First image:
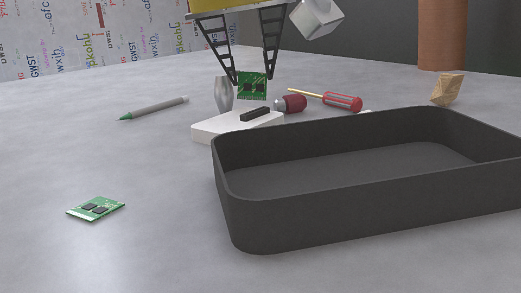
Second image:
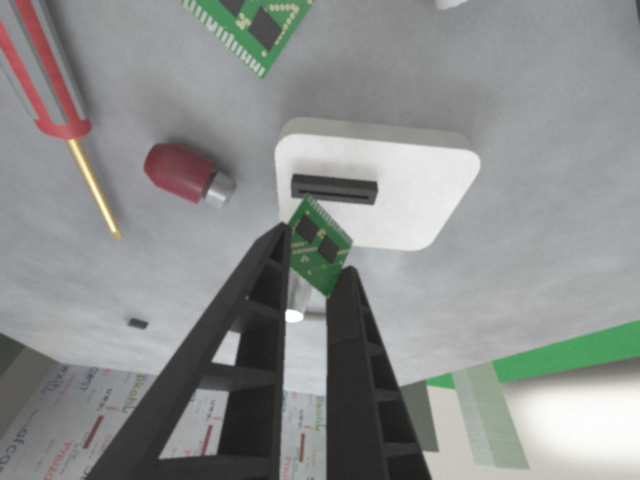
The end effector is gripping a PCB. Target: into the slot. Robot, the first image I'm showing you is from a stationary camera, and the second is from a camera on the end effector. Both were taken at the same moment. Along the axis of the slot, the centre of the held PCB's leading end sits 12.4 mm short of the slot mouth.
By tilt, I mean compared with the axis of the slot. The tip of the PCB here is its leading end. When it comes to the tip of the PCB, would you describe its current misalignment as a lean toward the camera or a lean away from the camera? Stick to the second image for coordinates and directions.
Toward
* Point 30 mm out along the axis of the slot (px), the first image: x=252, y=85

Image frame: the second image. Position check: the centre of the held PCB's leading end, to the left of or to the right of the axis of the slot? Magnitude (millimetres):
1 mm left
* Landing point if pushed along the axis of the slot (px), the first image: x=252, y=110
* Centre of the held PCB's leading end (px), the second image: x=331, y=218
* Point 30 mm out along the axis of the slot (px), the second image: x=332, y=242
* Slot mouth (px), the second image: x=333, y=194
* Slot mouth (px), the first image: x=254, y=110
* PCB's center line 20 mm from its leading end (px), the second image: x=313, y=252

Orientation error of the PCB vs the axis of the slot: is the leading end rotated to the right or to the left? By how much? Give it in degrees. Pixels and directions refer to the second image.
20 degrees right

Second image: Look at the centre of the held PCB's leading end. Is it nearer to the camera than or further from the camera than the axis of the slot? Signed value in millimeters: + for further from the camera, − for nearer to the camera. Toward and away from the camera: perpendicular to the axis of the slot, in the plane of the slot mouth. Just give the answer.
+4
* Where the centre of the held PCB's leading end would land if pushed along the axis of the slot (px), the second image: x=332, y=200

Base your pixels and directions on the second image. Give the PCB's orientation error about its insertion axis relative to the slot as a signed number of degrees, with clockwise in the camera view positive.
43°

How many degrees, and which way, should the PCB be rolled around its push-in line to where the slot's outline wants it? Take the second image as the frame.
43° counterclockwise.
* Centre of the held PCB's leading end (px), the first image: x=251, y=99
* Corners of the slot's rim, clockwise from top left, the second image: x=298, y=189, x=369, y=196, x=368, y=199, x=298, y=193
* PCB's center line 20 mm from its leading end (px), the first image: x=252, y=82

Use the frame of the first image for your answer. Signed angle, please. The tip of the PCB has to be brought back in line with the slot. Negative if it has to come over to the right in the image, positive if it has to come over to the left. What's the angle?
-8°

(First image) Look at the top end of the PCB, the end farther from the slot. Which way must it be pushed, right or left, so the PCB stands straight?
Left
